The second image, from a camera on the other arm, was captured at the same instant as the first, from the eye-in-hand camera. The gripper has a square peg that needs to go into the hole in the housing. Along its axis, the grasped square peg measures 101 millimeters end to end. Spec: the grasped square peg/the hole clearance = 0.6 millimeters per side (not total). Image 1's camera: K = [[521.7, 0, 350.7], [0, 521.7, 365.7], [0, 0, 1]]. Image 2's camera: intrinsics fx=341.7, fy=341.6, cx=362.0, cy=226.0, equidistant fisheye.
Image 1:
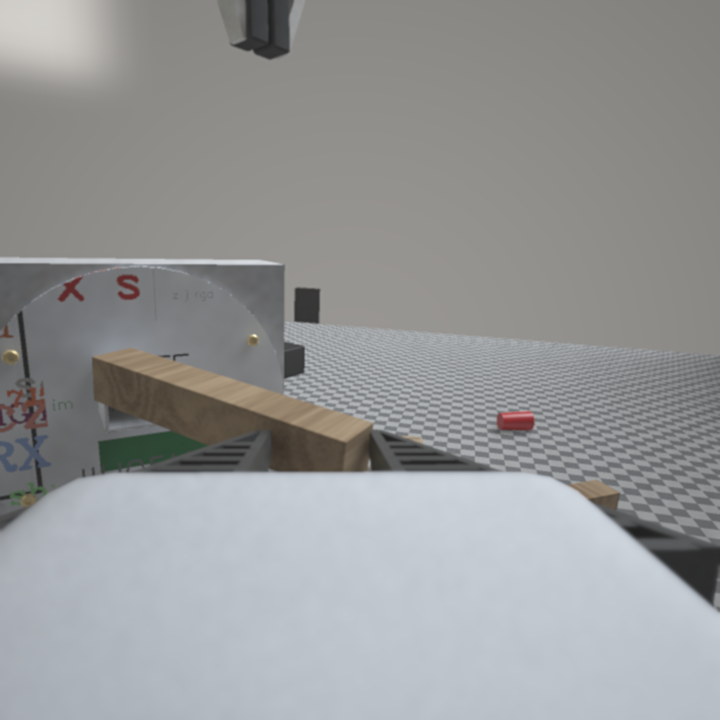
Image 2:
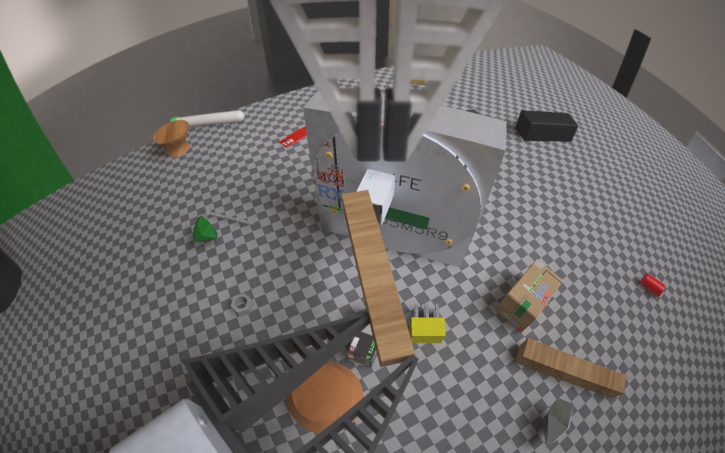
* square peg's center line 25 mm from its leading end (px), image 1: [162, 390]
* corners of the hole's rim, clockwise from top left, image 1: [106, 385], [155, 380], [157, 422], [109, 429]

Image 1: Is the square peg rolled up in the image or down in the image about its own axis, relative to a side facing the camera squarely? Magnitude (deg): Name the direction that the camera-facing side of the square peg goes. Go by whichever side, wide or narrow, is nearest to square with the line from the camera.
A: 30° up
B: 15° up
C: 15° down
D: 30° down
D
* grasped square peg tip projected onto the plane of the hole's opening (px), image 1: [111, 370]
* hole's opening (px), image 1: [132, 404]
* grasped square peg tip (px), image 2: [355, 200]

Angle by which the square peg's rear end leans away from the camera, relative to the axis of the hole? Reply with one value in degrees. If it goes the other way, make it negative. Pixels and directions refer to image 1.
17
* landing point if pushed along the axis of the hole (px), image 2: [358, 194]
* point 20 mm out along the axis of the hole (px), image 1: [141, 421]

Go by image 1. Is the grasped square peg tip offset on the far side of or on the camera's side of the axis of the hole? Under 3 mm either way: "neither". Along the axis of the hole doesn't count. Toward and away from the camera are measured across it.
camera's side
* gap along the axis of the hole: 5 mm
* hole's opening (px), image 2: [367, 211]
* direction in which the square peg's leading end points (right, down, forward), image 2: [-0.21, -0.82, 0.54]
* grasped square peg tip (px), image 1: [113, 373]

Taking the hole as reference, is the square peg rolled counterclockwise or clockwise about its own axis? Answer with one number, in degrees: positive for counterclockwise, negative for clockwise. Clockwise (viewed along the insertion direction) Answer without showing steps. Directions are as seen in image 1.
0
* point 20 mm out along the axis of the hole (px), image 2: [357, 234]

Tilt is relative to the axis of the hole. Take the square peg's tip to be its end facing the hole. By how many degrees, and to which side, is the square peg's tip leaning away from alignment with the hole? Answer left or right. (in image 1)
28 degrees, left

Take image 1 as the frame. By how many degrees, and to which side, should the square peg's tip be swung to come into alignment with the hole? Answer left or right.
28 degrees, right
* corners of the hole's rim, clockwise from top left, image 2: [355, 199], [380, 206], [380, 223], [355, 216]
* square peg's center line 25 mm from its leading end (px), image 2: [364, 233]
